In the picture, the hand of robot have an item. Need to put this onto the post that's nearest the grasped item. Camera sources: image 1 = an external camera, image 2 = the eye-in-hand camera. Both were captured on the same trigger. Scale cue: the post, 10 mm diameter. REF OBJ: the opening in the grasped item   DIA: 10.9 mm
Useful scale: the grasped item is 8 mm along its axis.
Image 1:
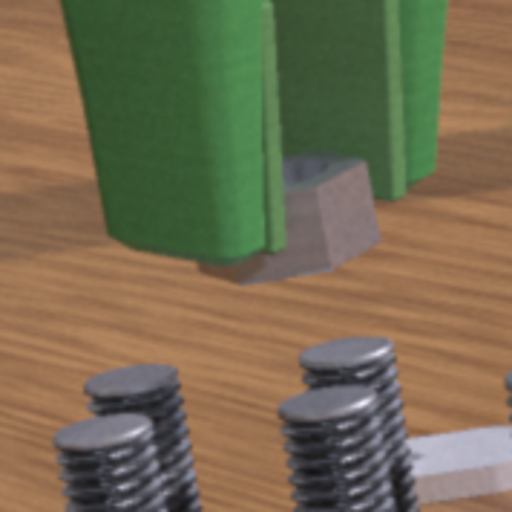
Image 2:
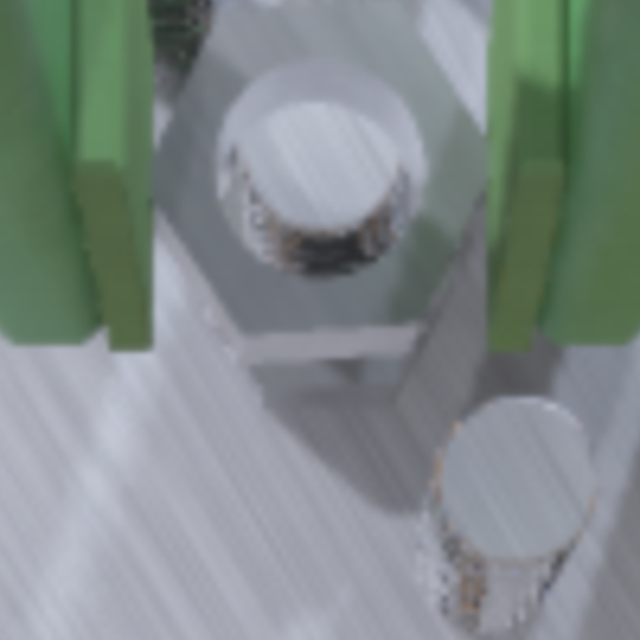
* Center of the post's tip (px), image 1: (345, 348)
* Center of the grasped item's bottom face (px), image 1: (289, 259)
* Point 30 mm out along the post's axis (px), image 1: (297, 50)
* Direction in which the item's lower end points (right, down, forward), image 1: [0.17, 0.93, 0.32]
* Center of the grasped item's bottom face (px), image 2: (314, 207)
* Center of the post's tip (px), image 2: (322, 145)
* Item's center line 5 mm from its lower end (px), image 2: (317, 185)
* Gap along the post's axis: 0.0090 m
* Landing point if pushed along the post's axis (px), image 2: (316, 245)
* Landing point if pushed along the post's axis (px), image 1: (304, 346)

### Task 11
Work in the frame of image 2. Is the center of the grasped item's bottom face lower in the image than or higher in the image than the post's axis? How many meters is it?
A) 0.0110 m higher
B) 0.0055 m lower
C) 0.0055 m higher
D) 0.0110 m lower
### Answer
B

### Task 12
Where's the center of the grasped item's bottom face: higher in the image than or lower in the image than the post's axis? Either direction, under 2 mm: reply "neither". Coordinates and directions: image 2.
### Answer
Lower

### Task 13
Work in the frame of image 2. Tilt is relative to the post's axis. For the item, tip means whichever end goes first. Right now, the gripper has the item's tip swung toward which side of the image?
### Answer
Left

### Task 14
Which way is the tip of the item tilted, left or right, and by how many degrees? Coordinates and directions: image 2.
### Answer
Left, 2.2 degrees
